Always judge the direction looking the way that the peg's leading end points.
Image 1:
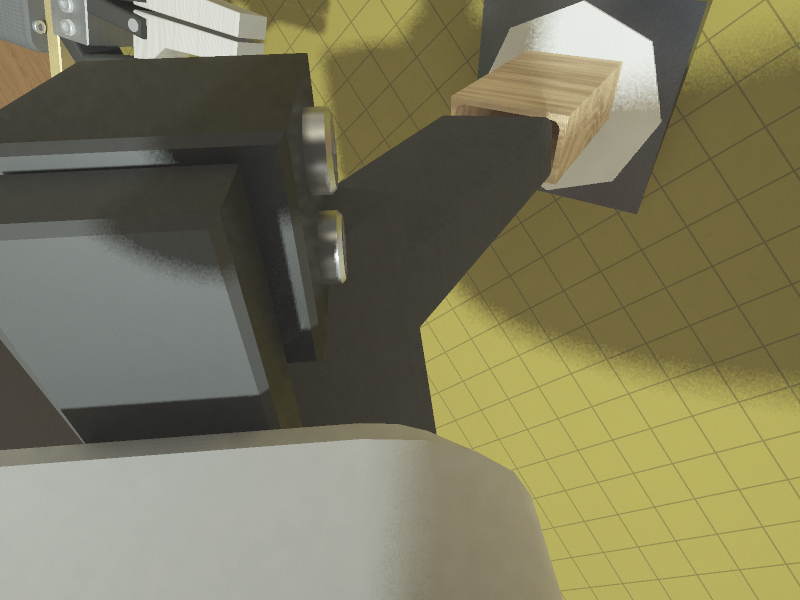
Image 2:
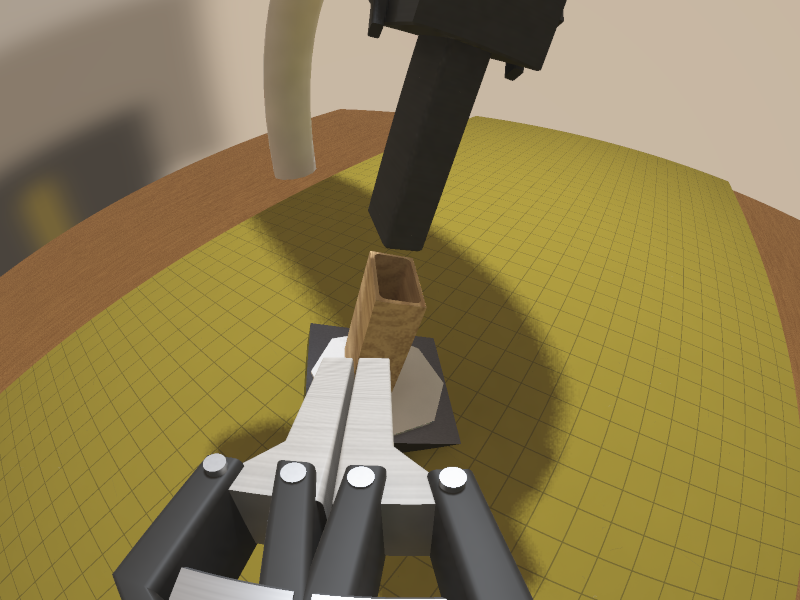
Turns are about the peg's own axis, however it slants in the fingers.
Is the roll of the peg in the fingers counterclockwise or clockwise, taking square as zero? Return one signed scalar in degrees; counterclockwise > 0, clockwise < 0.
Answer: 8.8
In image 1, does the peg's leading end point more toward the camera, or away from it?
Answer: Away
